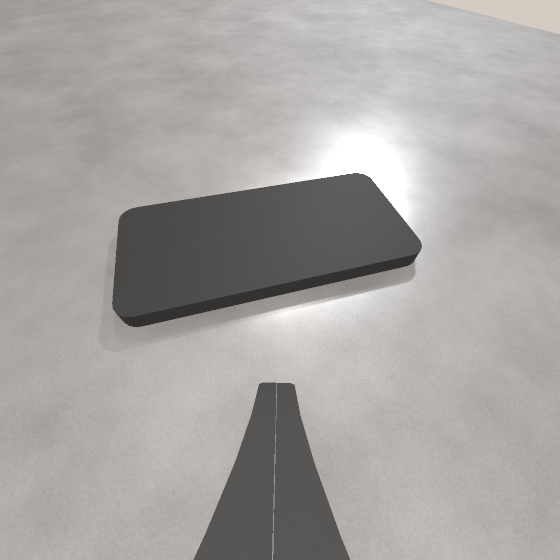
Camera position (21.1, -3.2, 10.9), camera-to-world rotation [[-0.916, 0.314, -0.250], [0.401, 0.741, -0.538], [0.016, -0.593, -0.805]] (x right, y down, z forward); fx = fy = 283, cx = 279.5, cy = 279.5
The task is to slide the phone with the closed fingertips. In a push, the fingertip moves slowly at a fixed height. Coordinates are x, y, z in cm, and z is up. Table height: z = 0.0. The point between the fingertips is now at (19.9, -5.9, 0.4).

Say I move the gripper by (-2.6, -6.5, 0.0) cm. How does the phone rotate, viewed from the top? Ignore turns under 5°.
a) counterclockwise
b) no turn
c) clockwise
b
